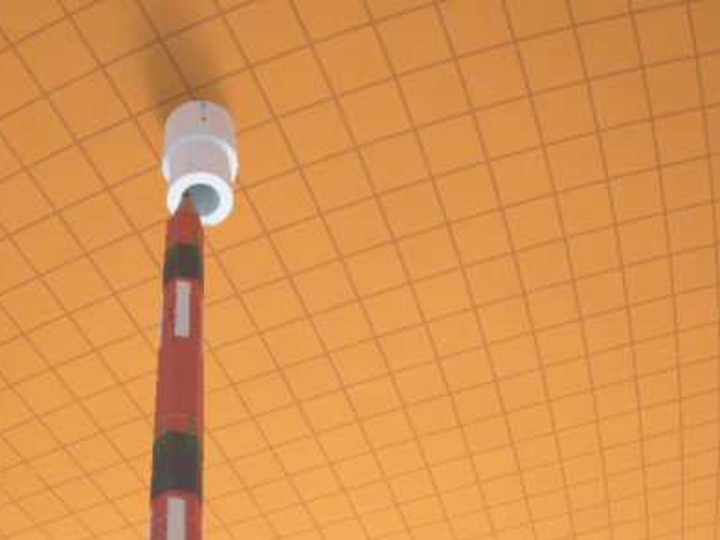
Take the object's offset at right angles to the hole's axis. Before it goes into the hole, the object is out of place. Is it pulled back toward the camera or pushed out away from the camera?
Pulled back
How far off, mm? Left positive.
3 mm
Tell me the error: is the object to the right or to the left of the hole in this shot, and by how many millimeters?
To the left, 3 millimeters
